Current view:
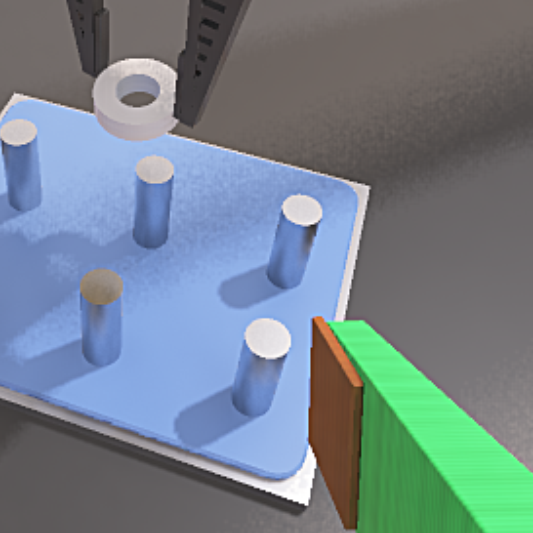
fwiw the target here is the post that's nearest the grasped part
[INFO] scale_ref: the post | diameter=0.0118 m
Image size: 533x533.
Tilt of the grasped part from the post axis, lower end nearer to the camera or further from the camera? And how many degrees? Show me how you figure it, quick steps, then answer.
Lower end at (138, 107)
10 mm back along its center line: (137, 84)
If it were straight, that would be at (139, 81)
The difference has a component of 2.4 px nearer to the camera
At about 2.35 px/mm, that's 2.4 / 2.35 = 1.0 mm
Its rear end leans asin(1.0 / 10) = 6° that way, so its lower end points further from the camera
Answer: 6 degrees further
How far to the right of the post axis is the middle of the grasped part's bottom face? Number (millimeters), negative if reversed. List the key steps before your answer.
Lower end at (138, 107), post at (154, 169)
Gap along the axis ≈ 21.9 mm
Pushed straight on, it lands at (136, 159)
Its miss has a component of 18.8 px to the left
Scale that way ≈ 3.24 px/mm
Offset = 18.8 / 3.24 = 5.8 mm
Answer: -5.8
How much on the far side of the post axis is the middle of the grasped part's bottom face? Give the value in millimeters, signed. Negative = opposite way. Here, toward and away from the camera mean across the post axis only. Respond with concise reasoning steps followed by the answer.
Lower end at (138, 107), post at (154, 169)
Gap along the axis ≈ 21.9 mm
Pushed straight on, it lands at (136, 159)
Its miss has a component of 8.7 px further from the camera
Scale that way ≈ 2.36 px/mm
Offset = 8.7 / 2.36 = 3.7 mm
Answer: 3.7
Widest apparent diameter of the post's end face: 38 px
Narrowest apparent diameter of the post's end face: 28 px
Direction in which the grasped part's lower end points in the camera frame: [0.04, 0.62, 0.79]
